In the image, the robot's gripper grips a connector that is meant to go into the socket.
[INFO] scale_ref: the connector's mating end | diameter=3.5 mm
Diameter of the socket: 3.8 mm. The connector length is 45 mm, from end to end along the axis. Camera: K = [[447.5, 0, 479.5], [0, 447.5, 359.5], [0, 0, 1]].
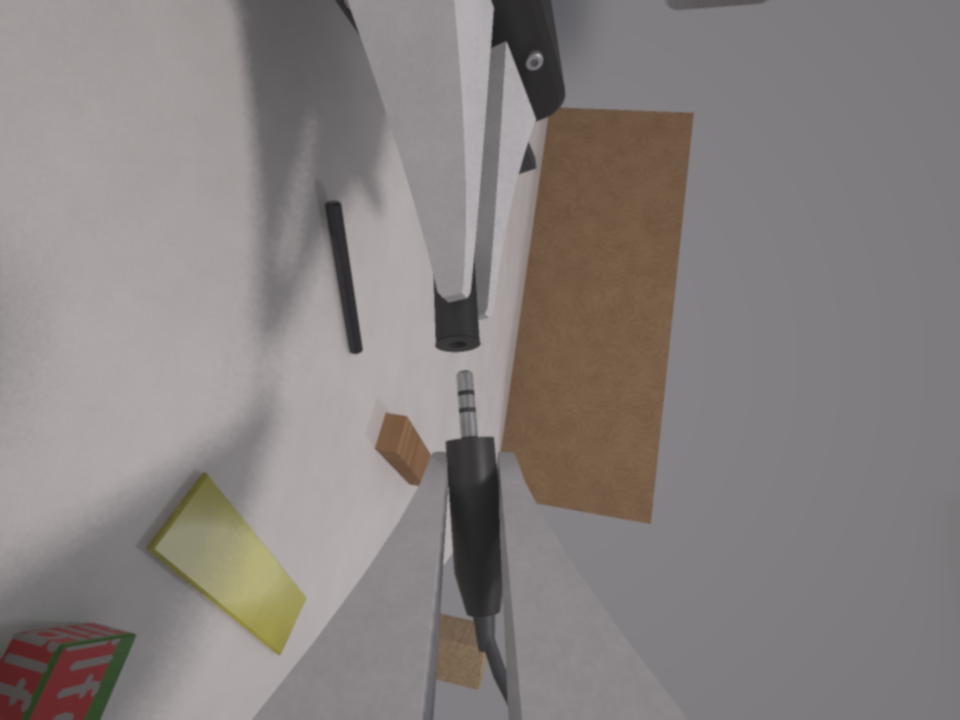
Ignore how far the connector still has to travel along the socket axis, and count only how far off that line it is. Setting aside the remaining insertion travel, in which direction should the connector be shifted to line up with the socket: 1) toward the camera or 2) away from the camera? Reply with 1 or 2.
1
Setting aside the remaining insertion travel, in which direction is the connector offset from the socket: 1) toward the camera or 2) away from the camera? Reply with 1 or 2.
2
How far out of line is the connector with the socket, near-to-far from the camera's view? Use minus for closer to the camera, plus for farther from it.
+4 mm
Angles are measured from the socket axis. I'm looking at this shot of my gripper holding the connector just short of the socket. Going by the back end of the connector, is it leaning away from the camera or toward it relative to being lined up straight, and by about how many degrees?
Away from the camera, 3°
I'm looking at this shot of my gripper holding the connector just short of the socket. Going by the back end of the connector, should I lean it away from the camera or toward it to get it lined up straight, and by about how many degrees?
Toward the camera, 3°
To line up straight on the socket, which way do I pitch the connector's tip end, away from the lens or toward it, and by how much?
Away from the lens, 3°
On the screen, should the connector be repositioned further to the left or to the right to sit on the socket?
It should be repositioned further to the left.
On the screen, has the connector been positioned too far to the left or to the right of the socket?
It has been positioned too far to the right.
